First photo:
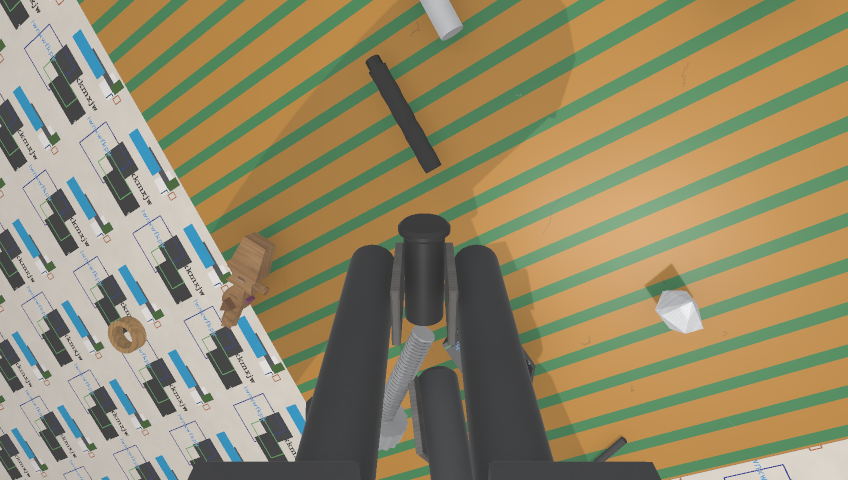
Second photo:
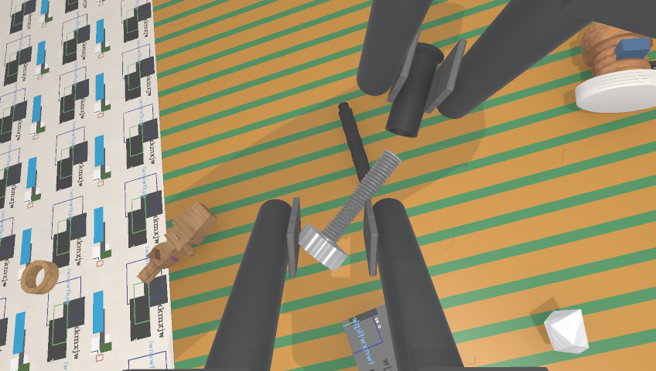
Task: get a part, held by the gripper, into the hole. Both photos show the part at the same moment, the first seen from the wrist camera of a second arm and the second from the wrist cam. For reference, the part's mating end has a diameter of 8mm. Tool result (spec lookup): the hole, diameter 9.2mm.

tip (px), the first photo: (423, 333)
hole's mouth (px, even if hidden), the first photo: (424, 314)
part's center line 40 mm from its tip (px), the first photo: (382, 415)
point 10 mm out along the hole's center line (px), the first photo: (424, 339)
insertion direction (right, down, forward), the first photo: [0.00, -0.88, -0.47]
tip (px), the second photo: (393, 155)
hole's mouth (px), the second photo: (400, 132)
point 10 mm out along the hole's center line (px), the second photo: (393, 158)
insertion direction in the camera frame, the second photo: [0.28, -0.96, 0.03]
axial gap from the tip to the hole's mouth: 8.8 mm
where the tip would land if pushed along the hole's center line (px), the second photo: (399, 133)
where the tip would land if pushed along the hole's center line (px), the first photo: (423, 311)

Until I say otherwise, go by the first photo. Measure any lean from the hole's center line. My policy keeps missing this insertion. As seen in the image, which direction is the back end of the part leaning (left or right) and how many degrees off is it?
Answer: Left, 22 degrees

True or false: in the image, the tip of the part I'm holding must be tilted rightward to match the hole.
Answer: False

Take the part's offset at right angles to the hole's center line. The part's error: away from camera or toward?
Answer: Away from the camera.

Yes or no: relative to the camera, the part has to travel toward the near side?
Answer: Yes

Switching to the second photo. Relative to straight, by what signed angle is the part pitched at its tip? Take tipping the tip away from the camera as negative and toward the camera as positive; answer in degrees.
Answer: -3°

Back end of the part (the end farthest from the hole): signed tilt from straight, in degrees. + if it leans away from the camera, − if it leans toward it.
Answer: -3°
